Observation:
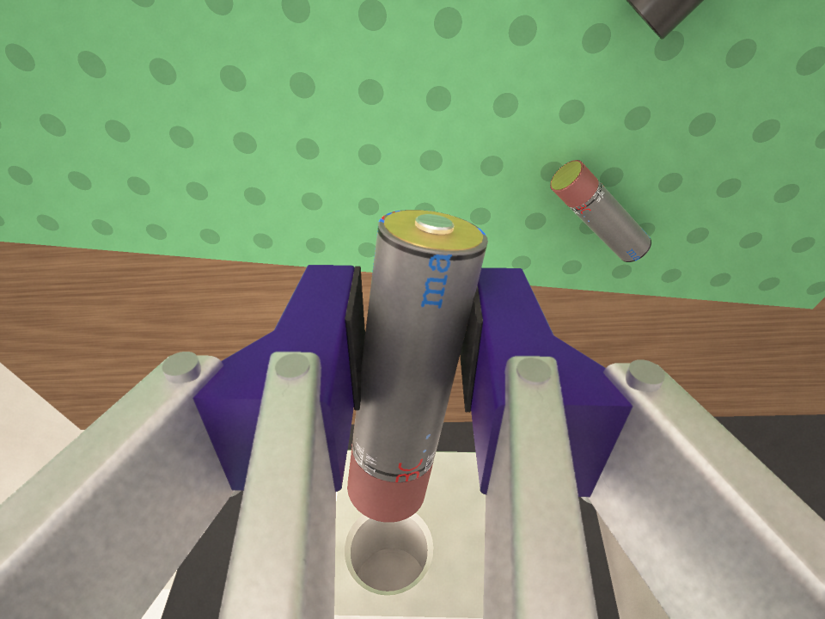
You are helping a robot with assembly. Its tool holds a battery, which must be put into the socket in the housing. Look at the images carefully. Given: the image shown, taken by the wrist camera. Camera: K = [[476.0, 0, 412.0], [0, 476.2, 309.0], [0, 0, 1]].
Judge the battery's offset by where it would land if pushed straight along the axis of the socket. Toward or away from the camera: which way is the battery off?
Away from the camera
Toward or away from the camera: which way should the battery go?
Toward the camera
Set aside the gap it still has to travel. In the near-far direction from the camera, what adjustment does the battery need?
Move it nearer the camera.
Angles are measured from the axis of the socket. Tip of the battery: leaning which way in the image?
Left
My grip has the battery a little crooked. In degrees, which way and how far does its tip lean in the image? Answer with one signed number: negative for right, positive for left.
8°
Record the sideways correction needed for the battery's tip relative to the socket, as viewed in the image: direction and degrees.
Right, 8°
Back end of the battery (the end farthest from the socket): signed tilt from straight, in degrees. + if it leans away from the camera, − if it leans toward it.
7°
